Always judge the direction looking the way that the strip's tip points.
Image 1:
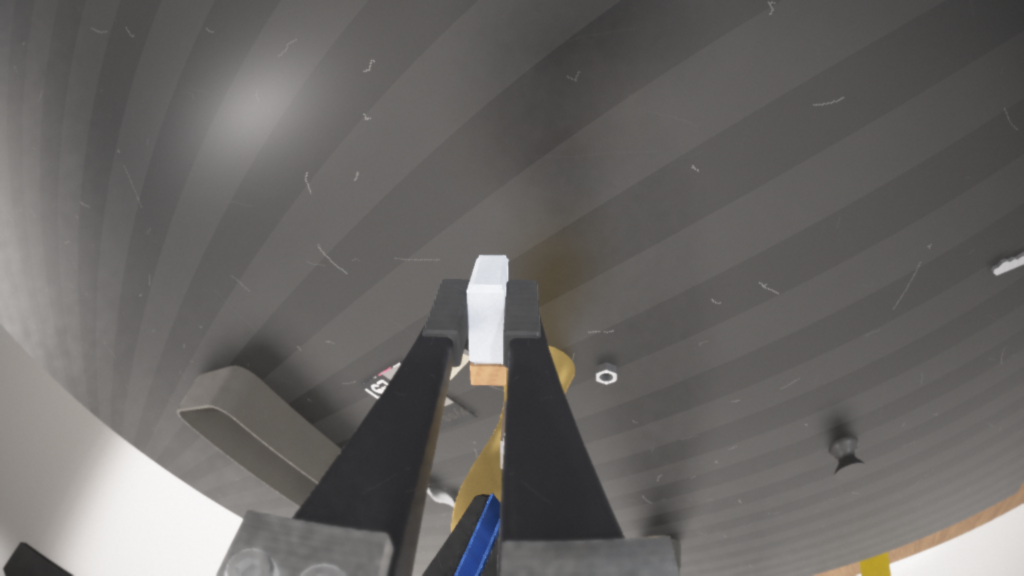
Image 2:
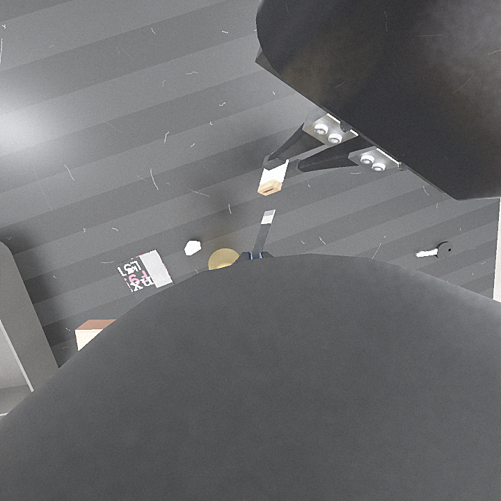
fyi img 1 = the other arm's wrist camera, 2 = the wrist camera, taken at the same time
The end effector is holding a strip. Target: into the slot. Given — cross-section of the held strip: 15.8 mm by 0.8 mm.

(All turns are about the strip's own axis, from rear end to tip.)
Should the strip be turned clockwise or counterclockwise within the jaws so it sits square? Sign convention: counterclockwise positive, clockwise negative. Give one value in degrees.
21.1
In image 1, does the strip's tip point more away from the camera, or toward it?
Toward
